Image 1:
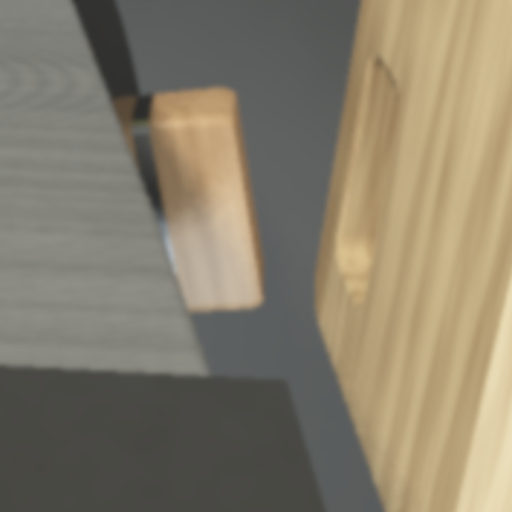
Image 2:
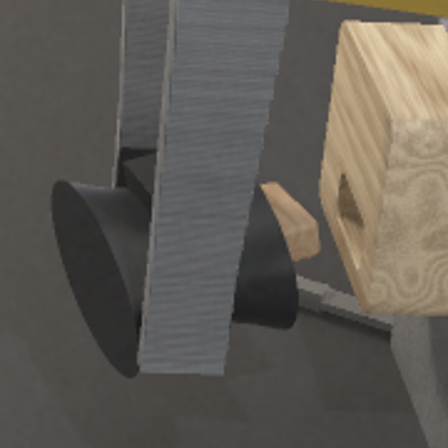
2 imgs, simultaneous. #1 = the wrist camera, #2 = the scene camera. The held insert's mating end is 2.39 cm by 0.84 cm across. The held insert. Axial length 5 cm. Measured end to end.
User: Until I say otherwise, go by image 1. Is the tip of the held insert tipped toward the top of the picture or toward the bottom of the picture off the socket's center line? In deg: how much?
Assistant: Up, 7°
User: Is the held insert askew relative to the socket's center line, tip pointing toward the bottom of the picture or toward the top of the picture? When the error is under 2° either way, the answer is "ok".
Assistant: Up
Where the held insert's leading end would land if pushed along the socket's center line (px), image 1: (366, 203)
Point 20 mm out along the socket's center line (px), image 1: (184, 170)
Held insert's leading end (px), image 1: (248, 197)
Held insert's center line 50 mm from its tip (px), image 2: (93, 276)
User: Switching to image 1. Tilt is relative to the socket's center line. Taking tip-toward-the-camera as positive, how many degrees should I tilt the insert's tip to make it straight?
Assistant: -17 degrees
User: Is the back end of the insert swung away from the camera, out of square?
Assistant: Yes
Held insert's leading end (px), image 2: (297, 216)
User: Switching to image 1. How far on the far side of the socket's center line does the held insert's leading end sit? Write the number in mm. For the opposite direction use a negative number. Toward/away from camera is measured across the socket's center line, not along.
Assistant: 0
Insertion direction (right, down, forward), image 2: [0.99, 0.05, 0.09]
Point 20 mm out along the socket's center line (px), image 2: (265, 217)
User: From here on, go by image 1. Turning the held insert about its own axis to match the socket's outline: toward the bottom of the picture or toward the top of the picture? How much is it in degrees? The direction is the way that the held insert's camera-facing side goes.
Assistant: Down, 3°
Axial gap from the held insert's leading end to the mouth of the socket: 13 mm
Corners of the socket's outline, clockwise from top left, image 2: (341, 170), (365, 227), (359, 272), (336, 213)
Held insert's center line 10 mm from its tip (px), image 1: (158, 203)
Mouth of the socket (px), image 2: (350, 220)
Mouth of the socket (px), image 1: (365, 180)
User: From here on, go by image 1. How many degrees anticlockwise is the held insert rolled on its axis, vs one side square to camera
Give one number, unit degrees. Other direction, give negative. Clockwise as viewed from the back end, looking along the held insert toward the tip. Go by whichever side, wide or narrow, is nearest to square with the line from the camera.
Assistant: -29
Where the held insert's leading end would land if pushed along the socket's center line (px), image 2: (352, 218)
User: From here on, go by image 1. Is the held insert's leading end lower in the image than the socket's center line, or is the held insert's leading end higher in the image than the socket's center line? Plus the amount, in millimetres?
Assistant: Lower, 2 mm
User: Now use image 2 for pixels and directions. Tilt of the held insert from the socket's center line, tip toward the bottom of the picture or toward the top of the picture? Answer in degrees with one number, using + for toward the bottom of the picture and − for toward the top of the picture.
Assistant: -17
